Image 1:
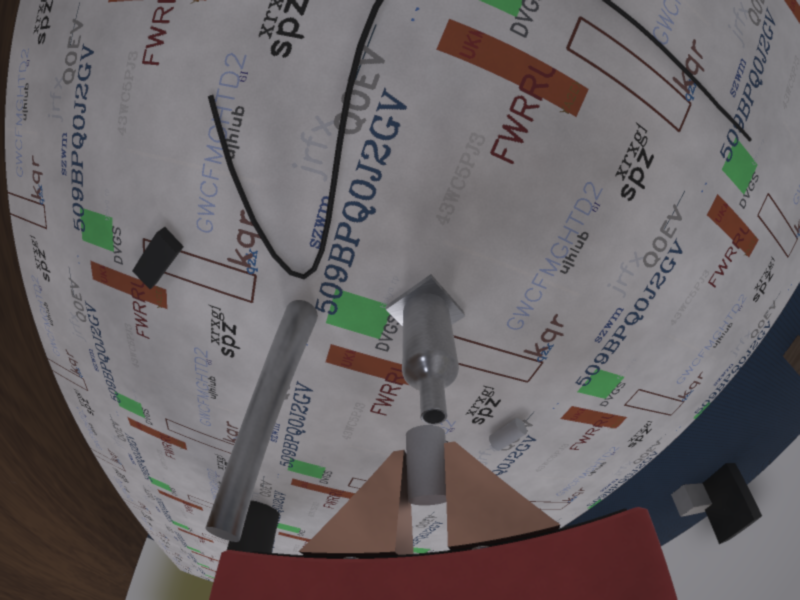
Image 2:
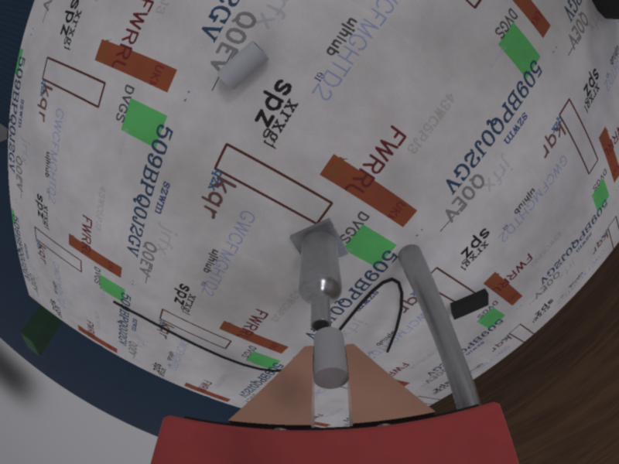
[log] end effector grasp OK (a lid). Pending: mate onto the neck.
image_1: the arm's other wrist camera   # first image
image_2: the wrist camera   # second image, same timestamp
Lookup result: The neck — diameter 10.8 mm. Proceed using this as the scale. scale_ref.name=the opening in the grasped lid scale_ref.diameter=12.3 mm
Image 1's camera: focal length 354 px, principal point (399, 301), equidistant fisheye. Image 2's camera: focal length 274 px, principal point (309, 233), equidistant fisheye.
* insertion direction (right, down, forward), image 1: [0.02, -0.54, 0.84]
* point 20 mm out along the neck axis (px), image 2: (321, 357)
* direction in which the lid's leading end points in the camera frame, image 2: [0.02, -0.35, 0.94]
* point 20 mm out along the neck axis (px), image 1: (436, 459)
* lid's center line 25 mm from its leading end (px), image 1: (429, 494)
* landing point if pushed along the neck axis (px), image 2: (328, 326)
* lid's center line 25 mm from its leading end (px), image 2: (330, 375)
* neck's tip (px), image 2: (321, 325)
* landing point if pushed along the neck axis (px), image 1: (424, 418)
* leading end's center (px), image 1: (425, 433)
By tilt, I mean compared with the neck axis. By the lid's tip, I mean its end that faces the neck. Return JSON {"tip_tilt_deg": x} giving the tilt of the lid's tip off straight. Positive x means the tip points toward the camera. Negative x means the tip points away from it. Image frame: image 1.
{"tip_tilt_deg": 11}
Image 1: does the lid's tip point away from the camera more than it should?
no
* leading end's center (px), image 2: (328, 337)
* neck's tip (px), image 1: (434, 417)
